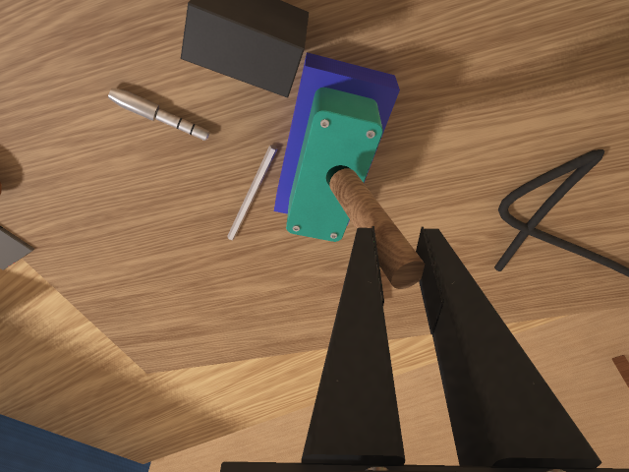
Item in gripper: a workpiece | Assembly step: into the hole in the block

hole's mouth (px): x=340, y=177
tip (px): x=343, y=181
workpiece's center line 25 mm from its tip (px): x=365, y=212
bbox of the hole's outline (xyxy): [326, 165, 354, 189]
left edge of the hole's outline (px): x=325, y=178
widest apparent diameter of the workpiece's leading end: 30 px
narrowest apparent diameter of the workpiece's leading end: 23 px
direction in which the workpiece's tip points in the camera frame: [-0.32, -0.64, 0.70]
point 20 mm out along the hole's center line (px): x=341, y=201
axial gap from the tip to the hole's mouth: 10.3 mm
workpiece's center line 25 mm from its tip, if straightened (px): x=345, y=214
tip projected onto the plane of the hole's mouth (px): x=342, y=169
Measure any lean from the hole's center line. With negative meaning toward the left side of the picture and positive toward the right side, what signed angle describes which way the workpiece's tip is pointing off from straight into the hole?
-20°
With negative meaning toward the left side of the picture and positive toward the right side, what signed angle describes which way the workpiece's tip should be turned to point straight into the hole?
+20°
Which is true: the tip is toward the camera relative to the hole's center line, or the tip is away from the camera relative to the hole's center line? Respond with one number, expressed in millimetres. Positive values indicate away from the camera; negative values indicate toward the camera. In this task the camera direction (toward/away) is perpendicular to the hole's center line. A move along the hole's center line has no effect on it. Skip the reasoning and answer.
-4.5
